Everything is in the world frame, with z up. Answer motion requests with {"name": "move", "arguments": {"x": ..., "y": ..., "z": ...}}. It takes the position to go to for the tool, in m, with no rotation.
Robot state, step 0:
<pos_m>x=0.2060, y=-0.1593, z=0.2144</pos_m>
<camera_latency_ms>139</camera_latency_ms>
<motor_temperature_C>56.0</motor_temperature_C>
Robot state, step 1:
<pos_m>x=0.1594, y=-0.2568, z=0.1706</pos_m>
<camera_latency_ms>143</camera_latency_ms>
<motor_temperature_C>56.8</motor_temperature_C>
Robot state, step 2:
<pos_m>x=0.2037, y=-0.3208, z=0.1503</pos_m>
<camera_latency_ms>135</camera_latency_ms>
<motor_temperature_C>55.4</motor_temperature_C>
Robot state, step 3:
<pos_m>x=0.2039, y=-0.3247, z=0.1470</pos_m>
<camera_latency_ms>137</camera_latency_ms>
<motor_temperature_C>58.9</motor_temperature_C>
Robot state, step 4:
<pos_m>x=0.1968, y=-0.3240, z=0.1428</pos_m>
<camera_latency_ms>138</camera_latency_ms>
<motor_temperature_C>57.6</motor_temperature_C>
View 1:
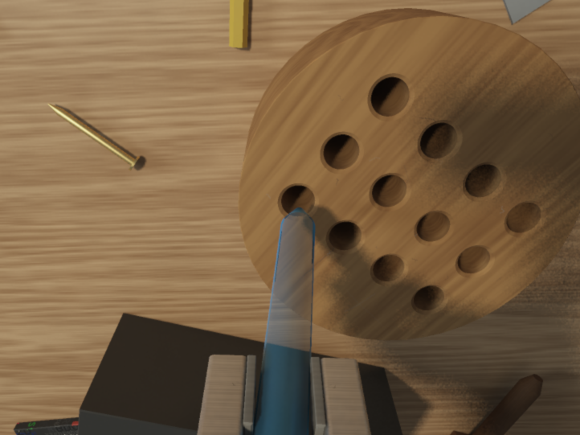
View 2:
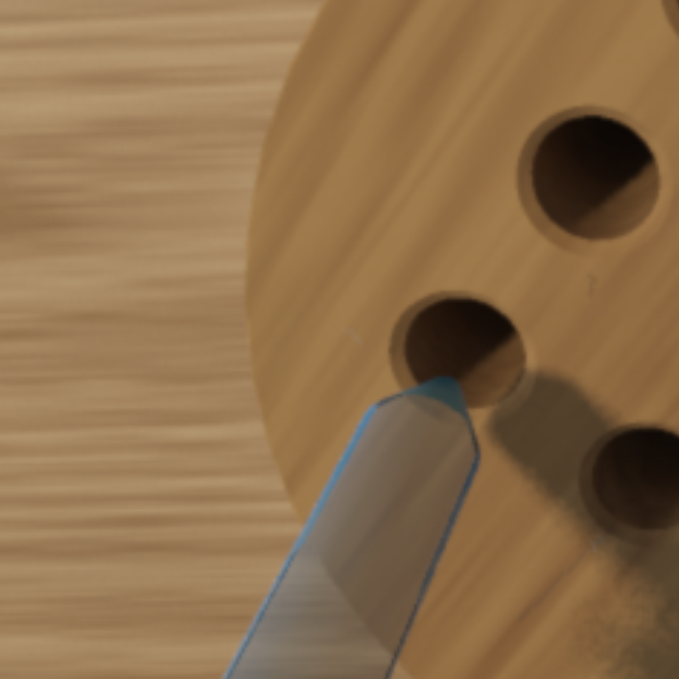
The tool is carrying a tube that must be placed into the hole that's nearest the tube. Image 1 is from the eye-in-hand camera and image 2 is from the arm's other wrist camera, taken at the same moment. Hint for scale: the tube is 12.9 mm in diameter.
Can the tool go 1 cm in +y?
{"name": "move", "arguments": {"x": 0.1968, "y": -0.3140, "z": 0.1428}}
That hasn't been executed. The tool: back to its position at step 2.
{"name": "move", "arguments": {"x": 0.2037, "y": -0.3208, "z": 0.1503}}
